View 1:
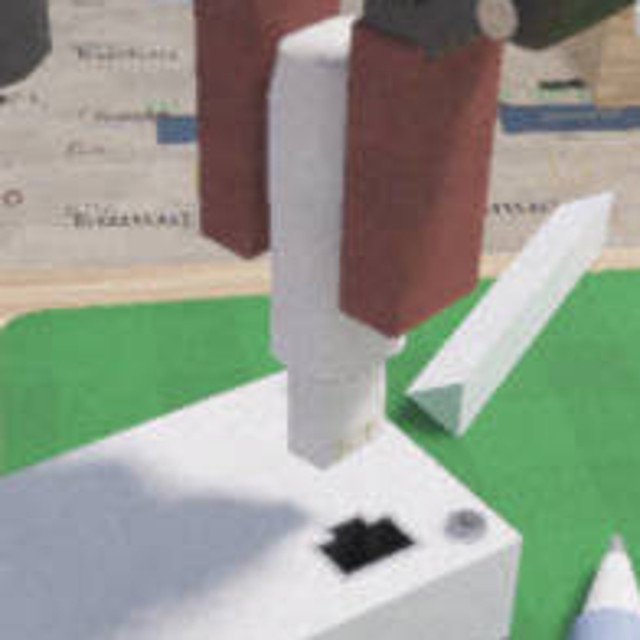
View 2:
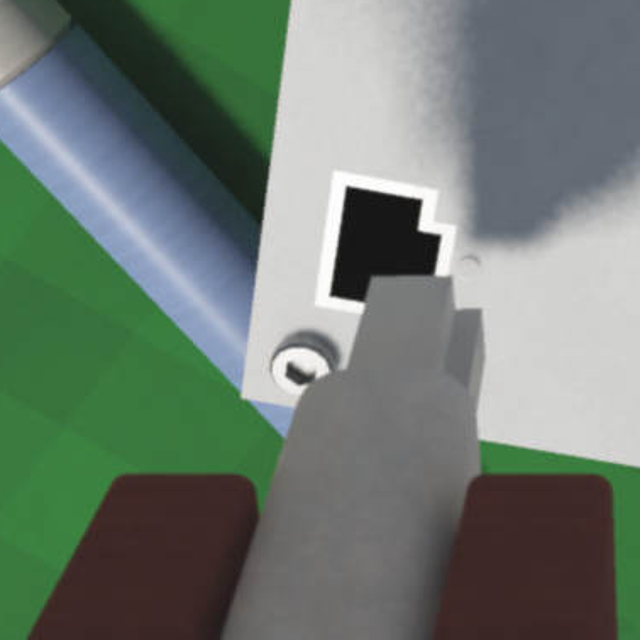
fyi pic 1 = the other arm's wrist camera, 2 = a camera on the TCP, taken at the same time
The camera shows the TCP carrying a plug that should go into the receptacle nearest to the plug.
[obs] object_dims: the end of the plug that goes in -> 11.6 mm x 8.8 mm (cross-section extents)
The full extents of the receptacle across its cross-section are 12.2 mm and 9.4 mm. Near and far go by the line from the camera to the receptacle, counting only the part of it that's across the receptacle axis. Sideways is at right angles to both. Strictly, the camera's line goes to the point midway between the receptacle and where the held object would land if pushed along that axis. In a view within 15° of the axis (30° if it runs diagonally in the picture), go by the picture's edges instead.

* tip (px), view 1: [335, 445]
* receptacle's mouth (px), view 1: [366, 545]
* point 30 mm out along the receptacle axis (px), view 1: [377, 365]
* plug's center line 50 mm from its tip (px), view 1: [344, 86]
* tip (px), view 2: [418, 333]
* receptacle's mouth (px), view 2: [375, 248]
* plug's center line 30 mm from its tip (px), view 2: [358, 597]
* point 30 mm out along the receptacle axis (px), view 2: [297, 457]
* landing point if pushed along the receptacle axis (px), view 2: [444, 245]
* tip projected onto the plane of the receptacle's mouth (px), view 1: [332, 525]
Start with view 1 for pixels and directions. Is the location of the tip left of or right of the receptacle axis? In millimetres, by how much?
left, 4.9 mm
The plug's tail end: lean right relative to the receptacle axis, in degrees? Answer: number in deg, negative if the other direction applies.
-1
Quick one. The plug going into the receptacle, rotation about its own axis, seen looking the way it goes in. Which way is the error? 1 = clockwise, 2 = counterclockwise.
2
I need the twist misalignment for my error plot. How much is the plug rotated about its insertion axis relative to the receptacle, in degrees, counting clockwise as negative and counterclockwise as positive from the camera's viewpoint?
12°
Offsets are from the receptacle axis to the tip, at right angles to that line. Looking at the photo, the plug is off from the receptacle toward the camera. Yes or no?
No
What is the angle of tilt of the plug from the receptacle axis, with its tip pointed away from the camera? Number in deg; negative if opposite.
-2
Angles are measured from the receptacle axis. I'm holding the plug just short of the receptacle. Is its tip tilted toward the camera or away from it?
Toward the camera.
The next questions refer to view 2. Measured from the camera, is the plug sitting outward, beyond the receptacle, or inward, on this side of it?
Inward
